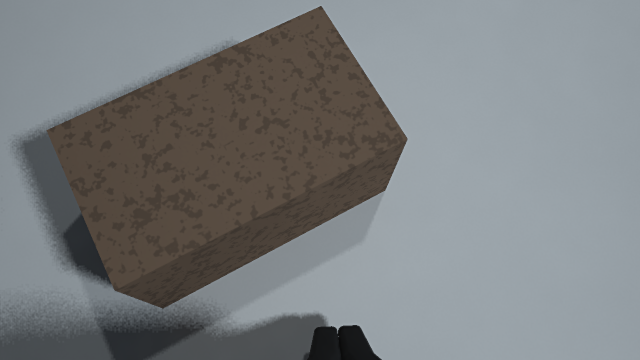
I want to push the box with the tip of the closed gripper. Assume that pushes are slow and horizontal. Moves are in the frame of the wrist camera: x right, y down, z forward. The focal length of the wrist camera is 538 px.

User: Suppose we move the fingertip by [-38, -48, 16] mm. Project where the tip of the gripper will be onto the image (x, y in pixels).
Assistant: [219, 182]

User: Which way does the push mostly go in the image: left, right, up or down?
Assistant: up

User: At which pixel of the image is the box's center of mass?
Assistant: [238, 164]

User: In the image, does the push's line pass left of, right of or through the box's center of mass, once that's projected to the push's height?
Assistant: Left of it

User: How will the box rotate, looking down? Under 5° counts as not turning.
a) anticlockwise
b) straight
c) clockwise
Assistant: c
